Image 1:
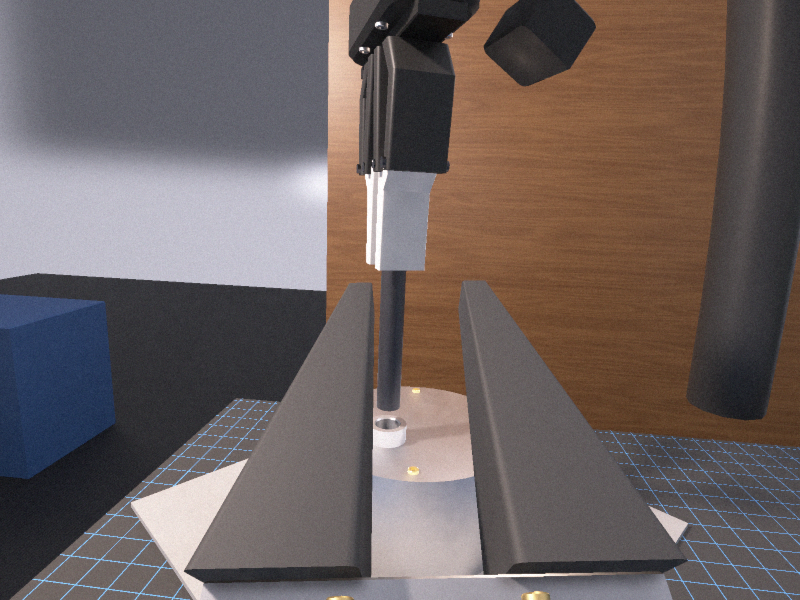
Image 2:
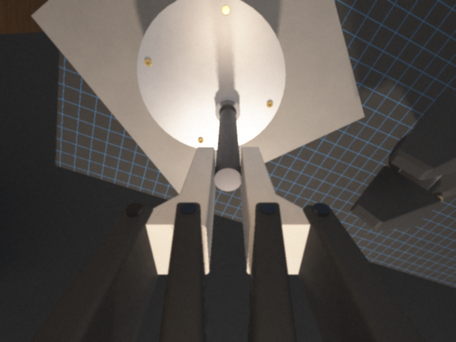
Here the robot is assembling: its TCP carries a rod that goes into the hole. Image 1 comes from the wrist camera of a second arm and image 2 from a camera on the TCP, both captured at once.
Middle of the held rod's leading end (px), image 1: [388, 406]
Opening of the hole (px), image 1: [387, 423]
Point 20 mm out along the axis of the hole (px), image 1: [389, 386]
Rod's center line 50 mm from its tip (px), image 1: [392, 311]
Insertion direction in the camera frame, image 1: [-0.04, 0.98, 0.20]
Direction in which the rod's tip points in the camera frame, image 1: [-0.04, 0.98, 0.20]
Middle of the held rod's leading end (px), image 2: [228, 116]
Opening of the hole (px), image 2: [227, 112]
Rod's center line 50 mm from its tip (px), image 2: [228, 146]
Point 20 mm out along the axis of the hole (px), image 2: [227, 121]
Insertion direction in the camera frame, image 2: [0.00, -0.53, 0.85]
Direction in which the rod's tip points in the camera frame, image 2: [0.00, -0.52, 0.85]
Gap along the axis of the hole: 9.5 mm
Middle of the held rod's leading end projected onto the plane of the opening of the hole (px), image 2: [228, 112]
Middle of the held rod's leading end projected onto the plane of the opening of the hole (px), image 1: [387, 423]

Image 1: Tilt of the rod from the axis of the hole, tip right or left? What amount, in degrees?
Left, 0.2 degrees

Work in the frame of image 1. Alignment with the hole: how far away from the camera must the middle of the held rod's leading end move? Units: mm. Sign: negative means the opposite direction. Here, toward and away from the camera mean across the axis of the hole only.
+0.2

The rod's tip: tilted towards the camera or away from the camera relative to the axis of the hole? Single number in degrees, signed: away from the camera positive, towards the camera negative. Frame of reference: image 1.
0.0
